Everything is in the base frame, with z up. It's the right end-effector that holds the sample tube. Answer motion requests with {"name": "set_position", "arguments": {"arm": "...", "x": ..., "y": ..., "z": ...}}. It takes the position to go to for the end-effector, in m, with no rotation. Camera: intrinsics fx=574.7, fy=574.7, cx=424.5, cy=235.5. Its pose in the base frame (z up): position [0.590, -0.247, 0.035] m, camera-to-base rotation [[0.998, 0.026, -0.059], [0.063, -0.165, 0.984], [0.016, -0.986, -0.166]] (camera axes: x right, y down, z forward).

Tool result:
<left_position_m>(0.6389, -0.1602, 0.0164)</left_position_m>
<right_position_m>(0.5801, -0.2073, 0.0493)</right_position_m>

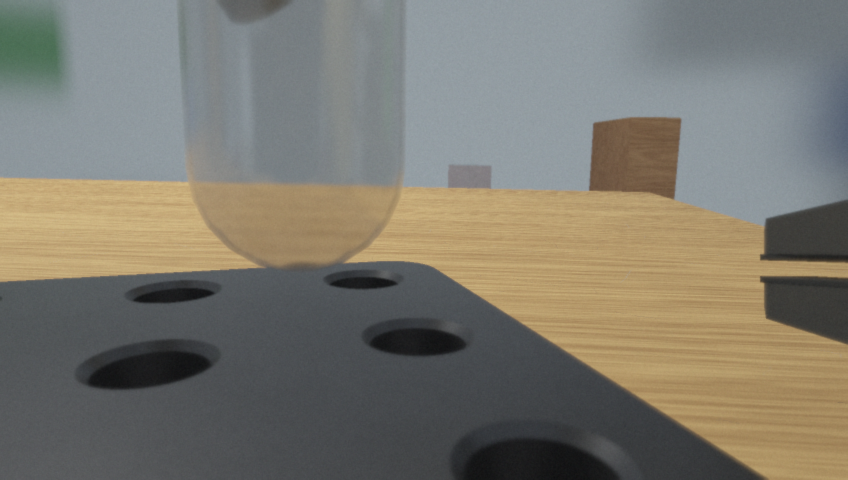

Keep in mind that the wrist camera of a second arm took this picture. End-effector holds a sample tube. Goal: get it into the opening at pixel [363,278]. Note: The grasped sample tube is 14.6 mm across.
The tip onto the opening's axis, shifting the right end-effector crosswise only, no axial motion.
{"name": "set_position", "arguments": {"arm": "right", "x": 0.5708, "y": -0.1257, "z": 0.0493}}
